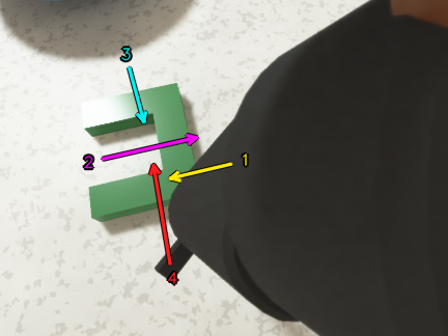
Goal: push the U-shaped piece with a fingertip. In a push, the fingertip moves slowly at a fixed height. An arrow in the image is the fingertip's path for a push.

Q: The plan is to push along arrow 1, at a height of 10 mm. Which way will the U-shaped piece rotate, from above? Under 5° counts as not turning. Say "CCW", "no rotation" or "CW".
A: CW
